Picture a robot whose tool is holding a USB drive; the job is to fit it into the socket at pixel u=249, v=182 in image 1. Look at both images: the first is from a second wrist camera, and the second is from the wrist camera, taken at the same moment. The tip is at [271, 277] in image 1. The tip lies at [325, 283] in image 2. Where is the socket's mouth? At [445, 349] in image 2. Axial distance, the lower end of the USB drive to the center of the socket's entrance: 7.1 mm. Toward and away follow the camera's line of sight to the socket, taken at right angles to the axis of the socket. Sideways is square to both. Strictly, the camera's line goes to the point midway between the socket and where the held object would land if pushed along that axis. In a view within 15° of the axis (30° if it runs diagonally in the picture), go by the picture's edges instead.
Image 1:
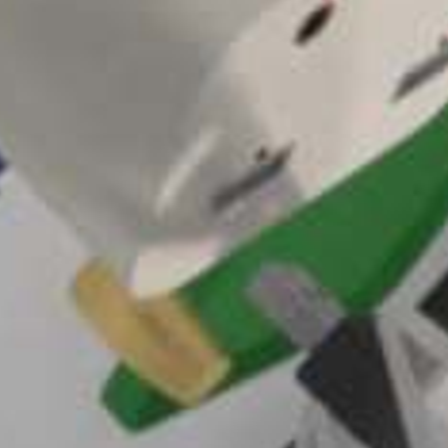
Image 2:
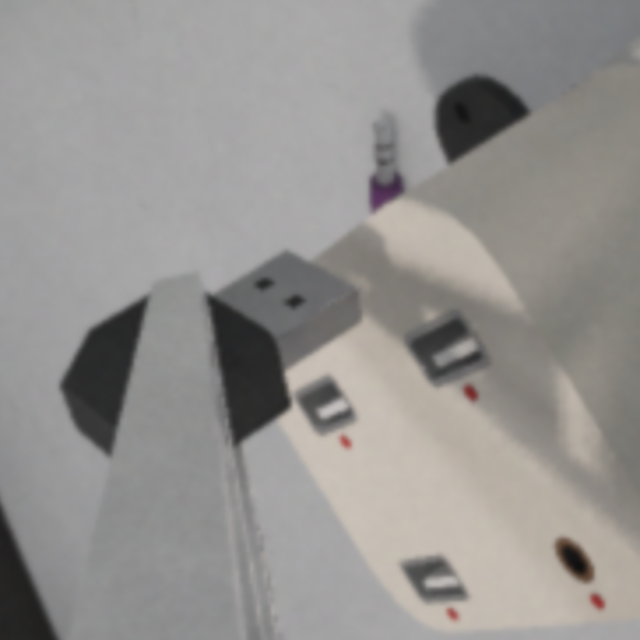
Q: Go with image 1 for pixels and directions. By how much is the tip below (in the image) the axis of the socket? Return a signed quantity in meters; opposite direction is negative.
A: 0.0065
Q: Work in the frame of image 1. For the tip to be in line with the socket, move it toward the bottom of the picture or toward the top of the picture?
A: Up
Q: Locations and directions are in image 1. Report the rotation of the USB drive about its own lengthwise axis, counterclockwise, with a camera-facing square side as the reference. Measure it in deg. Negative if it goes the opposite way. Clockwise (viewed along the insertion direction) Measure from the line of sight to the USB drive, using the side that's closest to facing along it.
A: 14
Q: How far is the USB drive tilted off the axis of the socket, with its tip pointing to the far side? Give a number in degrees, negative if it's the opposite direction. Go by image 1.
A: 0
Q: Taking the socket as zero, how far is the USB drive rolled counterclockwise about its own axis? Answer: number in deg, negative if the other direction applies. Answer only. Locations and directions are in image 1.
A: -39
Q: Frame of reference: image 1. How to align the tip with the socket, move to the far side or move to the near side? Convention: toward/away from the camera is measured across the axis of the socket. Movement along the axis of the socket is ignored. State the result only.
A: Near side
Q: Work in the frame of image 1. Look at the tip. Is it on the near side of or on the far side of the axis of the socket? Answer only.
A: Far side
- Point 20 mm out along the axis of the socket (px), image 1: [368, 295]
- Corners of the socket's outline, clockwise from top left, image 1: [218, 191], [290, 146], [279, 173], [207, 218]
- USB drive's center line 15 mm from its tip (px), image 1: [355, 359]
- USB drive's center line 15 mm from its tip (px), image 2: [212, 354]
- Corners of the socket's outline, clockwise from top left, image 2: [408, 341], [459, 315], [485, 358], [432, 381]
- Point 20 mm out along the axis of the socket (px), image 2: [301, 448]
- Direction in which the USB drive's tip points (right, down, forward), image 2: [0.81, -0.47, 0.34]
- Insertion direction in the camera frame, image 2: [0.81, -0.47, 0.34]
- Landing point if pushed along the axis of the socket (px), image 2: [374, 252]
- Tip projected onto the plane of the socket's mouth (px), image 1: [232, 239]
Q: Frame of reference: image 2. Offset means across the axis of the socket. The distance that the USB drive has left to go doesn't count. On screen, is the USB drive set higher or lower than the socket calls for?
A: higher
